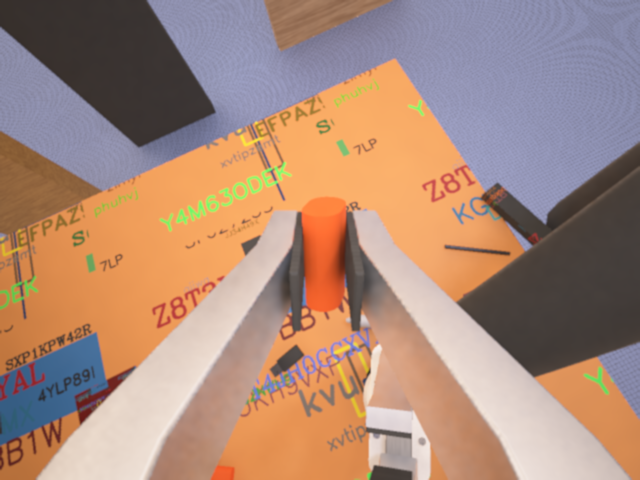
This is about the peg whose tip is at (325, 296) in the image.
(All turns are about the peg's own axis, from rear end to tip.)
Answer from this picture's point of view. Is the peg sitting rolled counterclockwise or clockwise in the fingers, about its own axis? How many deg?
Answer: clockwise, 18 degrees

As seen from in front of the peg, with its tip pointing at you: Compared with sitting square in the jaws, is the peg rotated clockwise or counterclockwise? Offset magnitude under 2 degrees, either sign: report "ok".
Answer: counterclockwise
